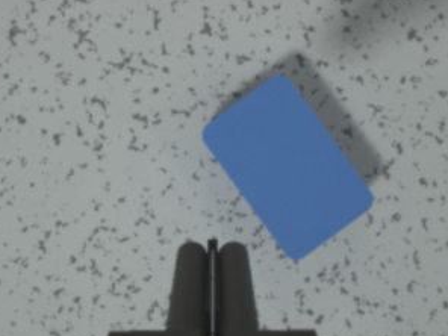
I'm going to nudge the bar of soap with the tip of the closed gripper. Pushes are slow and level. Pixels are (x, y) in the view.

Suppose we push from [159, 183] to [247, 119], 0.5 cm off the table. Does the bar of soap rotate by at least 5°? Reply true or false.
true
